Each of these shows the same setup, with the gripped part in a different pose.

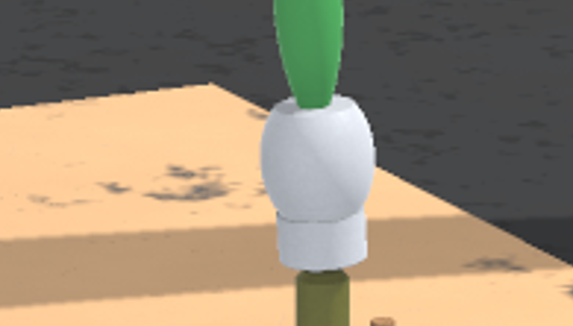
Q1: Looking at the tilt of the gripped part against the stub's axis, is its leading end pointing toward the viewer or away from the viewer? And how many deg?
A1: away, 1 deg
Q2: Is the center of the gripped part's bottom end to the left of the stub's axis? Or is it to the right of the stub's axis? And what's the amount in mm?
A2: right, 0.1 mm
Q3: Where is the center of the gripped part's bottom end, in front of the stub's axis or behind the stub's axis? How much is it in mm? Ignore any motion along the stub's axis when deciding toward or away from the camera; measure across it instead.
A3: 0.0 mm
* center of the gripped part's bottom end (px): [323, 258]
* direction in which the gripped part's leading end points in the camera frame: [0.07, 0.91, 0.41]

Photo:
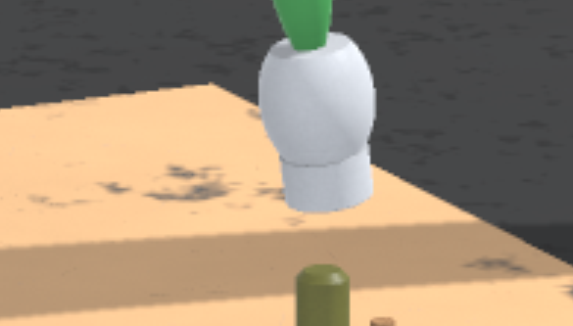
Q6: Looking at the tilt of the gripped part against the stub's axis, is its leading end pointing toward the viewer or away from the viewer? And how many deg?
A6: away, 5 deg
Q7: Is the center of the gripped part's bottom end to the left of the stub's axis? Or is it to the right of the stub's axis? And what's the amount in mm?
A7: right, 1.3 mm
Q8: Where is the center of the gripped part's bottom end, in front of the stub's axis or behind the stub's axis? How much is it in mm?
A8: in front, 0.6 mm
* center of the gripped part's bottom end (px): [329, 197]
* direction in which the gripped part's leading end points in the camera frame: [0.14, 0.88, 0.46]

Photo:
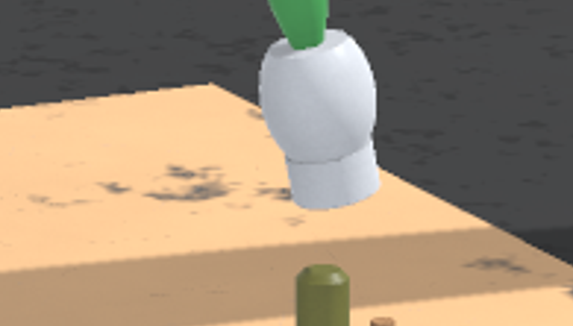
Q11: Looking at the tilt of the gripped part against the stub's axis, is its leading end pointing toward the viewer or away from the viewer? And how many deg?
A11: away, 5 deg
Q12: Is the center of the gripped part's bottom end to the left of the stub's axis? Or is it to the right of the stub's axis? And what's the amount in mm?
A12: right, 2.5 mm
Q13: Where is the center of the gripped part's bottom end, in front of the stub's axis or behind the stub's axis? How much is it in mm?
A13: behind, 1.6 mm
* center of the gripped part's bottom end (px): [337, 193]
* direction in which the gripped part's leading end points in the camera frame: [0.20, 0.87, 0.46]

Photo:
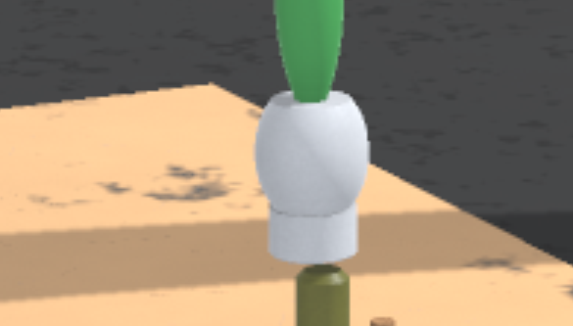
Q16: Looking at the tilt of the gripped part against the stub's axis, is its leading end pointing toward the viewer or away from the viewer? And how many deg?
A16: 0 deg
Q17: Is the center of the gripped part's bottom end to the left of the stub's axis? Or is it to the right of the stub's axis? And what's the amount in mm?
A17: left, 1.6 mm
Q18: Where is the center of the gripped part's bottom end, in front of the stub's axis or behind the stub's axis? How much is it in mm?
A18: behind, 3.3 mm
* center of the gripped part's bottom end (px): [313, 252]
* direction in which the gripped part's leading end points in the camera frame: [0.02, 0.92, 0.40]

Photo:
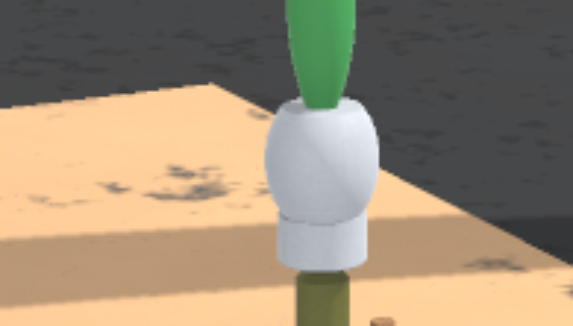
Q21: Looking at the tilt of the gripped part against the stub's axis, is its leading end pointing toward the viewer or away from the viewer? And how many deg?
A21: 0 deg
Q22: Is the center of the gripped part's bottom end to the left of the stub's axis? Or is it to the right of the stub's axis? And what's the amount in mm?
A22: 0.0 mm
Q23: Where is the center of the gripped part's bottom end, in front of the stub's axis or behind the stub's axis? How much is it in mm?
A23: 0.0 mm
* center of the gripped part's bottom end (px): [322, 260]
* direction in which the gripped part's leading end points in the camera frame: [0.01, 0.92, 0.40]

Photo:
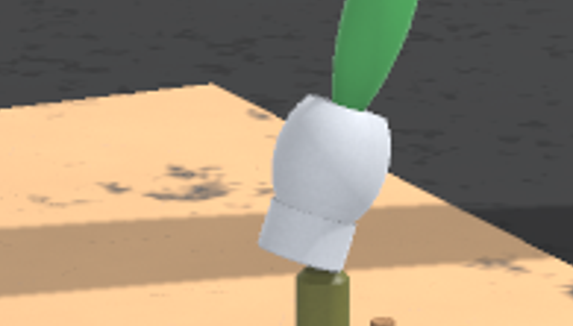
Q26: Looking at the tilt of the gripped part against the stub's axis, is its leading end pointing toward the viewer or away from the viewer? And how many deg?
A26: toward, 10 deg
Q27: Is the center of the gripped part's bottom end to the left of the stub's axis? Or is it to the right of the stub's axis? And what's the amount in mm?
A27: left, 4.0 mm
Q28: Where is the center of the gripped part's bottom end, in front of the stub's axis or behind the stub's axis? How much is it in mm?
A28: in front, 2.5 mm
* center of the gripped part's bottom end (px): [299, 258]
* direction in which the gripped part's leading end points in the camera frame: [-0.30, 0.93, 0.22]

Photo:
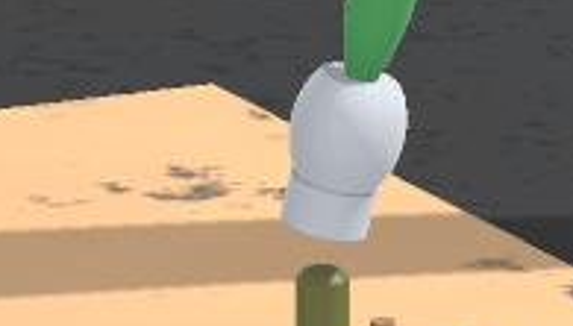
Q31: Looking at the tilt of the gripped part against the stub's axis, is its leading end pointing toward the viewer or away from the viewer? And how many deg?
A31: away, 3 deg
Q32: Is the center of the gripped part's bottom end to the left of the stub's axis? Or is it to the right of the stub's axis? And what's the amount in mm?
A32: right, 0.1 mm
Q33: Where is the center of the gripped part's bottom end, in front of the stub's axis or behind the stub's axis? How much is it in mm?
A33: behind, 0.1 mm
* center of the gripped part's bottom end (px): [323, 225]
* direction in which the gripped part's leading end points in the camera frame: [-0.22, 0.87, 0.44]

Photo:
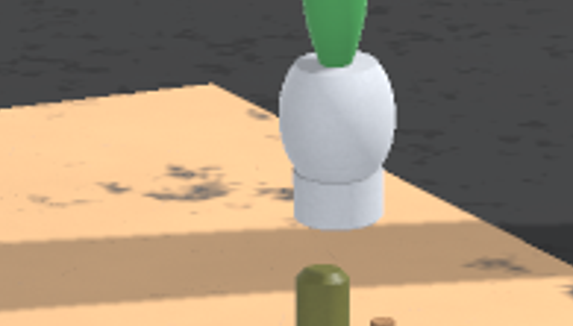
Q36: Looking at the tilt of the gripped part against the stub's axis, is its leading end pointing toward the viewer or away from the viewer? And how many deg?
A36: away, 5 deg
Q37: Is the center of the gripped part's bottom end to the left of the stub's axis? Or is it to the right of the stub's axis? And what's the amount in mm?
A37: right, 2.7 mm
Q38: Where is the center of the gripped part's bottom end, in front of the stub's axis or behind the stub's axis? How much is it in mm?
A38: in front, 4.3 mm
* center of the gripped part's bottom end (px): [338, 215]
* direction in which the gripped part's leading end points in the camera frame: [0.03, 0.88, 0.47]
